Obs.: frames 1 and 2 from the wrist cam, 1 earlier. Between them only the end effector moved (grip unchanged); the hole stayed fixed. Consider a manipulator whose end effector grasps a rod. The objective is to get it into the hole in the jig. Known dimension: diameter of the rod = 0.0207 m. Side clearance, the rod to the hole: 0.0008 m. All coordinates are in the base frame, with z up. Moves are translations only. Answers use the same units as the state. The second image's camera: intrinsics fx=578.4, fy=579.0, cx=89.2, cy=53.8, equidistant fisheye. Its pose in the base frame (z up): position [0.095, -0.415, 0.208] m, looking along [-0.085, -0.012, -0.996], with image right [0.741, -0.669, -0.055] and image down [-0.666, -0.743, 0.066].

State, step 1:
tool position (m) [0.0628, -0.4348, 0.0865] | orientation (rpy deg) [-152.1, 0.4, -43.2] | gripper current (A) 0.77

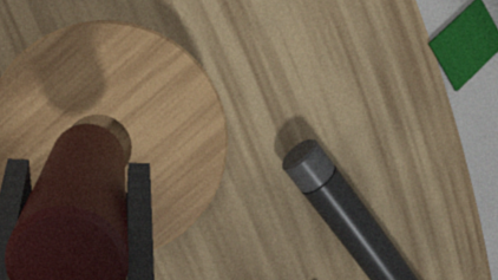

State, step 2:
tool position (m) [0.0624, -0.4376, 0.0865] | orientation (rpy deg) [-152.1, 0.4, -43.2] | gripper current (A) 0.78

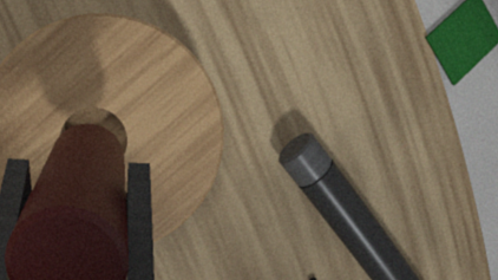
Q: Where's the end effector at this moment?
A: [0.0624, -0.4376, 0.0865]
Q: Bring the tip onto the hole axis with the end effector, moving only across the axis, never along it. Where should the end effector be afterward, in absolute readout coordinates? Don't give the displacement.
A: [0.0623, -0.4382, 0.0865]
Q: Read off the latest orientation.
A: [-152.1, 0.4, -43.2]
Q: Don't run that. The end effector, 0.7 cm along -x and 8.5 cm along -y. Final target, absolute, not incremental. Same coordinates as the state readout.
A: [0.0554, -0.5226, 0.0865]
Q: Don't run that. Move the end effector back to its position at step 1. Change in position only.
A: [0.0004, 0.0028, 0.0000]
